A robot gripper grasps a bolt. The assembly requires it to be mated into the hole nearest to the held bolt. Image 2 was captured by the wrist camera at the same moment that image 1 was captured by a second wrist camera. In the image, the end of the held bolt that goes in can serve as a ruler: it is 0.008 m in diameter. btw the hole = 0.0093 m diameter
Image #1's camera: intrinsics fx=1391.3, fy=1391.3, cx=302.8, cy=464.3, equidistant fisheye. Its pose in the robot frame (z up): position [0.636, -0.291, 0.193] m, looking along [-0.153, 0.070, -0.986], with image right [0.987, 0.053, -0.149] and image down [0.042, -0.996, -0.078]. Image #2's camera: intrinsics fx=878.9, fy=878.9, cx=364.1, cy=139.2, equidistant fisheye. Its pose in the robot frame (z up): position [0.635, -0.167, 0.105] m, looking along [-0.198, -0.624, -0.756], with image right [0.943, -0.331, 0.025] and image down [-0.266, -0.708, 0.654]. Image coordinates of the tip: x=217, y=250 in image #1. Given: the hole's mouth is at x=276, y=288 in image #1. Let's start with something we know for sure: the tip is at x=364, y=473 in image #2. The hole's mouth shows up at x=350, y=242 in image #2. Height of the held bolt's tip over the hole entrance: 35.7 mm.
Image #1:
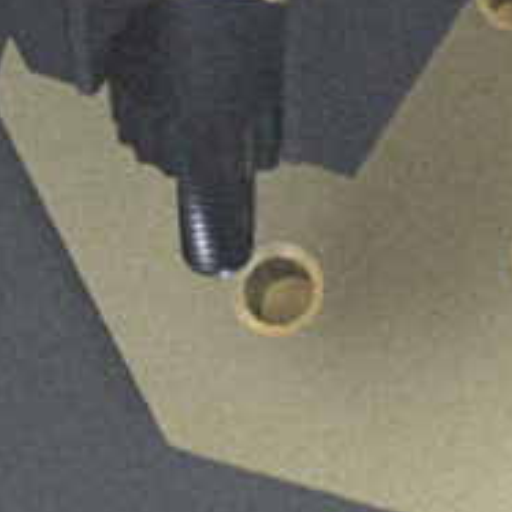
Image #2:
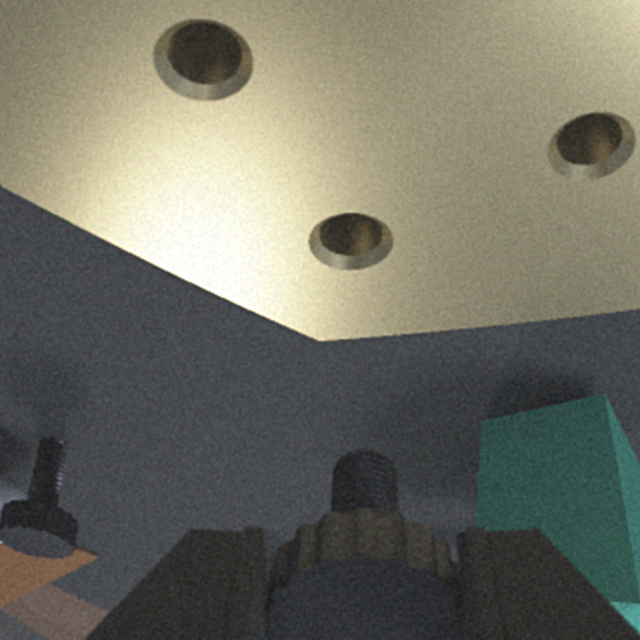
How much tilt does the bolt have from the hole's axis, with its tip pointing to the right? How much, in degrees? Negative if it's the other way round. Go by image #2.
1
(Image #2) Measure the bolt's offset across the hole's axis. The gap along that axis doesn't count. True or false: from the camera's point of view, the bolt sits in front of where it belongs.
False
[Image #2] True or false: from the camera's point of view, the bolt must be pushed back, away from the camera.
False
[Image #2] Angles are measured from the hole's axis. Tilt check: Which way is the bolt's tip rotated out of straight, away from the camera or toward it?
The tip is rotated 29° away from the camera.
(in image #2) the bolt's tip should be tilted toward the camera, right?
yes
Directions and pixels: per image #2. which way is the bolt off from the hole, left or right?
right
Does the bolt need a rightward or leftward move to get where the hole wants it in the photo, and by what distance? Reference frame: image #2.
Leftward, 1 mm
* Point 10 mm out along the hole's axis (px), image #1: x=262, y=272
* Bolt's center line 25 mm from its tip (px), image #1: x=213, y=73
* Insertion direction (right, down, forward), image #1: [0.15, 0.08, 0.99]
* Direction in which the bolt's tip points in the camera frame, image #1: [-0.03, 0.52, 0.85]
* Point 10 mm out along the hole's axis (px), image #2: x=351, y=296
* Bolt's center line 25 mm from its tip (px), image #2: x=364, y=610
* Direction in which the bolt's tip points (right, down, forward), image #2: [0.00, -0.21, 0.98]
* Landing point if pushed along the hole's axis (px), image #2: x=358, y=256
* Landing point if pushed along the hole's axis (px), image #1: x=275, y=313
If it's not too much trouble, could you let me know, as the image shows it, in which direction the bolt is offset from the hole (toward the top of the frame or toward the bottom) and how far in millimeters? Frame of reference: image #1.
Toward the bottom of the frame, 3 mm
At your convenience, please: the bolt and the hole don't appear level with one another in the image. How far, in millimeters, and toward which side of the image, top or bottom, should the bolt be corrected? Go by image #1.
Toward the top, 3 mm
